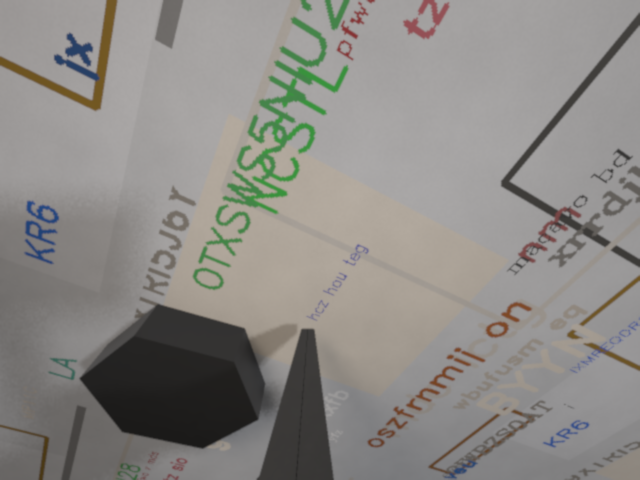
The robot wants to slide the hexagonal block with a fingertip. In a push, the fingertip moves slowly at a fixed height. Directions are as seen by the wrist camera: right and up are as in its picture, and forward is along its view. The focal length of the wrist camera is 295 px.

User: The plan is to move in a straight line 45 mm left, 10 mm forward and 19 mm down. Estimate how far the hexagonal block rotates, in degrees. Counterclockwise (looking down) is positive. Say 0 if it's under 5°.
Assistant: 0

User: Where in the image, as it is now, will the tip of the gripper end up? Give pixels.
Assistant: (216, 364)

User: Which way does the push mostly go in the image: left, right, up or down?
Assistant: left

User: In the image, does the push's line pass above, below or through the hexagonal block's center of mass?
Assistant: Through it

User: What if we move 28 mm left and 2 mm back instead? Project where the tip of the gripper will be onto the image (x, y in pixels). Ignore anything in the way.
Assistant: (245, 333)
